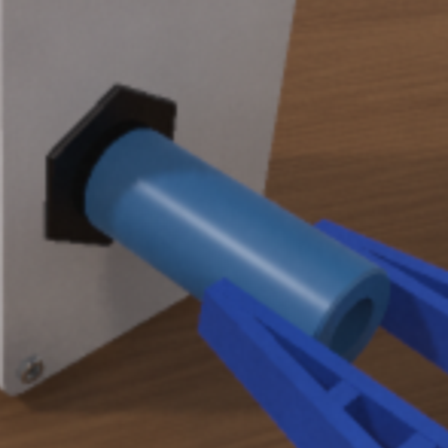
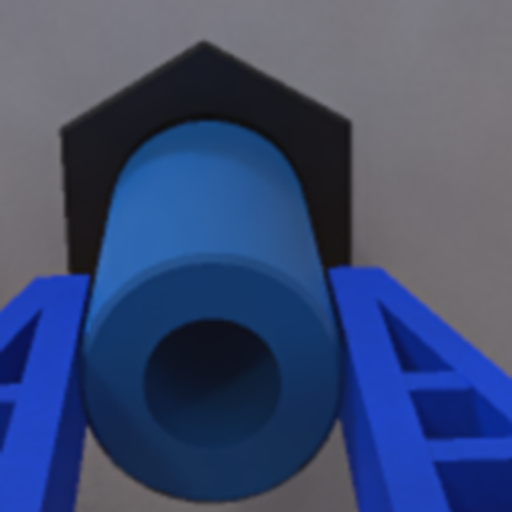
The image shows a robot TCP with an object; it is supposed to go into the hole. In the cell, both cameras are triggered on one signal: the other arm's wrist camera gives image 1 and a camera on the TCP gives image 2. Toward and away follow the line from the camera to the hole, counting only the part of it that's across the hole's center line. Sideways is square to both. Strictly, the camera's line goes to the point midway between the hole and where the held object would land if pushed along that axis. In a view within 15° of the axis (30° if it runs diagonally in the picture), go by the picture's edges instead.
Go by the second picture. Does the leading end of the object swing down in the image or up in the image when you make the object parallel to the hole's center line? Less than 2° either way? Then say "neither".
neither
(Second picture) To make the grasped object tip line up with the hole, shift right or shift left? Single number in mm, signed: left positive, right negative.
0
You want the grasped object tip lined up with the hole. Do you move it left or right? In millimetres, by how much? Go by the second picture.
0 mm
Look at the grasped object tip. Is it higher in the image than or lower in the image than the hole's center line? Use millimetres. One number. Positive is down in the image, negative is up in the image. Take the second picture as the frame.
0
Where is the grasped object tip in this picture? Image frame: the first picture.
x=127, y=180
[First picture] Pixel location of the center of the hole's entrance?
x=115, y=171
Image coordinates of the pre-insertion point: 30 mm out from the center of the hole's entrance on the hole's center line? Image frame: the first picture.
x=246, y=257
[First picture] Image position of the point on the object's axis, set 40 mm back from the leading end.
x=312, y=301
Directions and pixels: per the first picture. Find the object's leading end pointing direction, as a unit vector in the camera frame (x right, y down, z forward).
[-0.68, -0.45, 0.58]
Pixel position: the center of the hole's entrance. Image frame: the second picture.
x=208, y=209
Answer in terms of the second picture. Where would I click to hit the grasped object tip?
x=208, y=217
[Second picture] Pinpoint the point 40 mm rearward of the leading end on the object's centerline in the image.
x=211, y=350
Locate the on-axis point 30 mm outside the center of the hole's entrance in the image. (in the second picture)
x=211, y=299
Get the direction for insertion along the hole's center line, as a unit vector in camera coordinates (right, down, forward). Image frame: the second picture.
[-0.04, -0.33, 0.94]
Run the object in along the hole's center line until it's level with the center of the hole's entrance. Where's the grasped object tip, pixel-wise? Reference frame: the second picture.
x=208, y=210
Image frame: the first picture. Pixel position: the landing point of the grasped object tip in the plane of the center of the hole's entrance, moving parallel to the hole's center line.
x=114, y=171
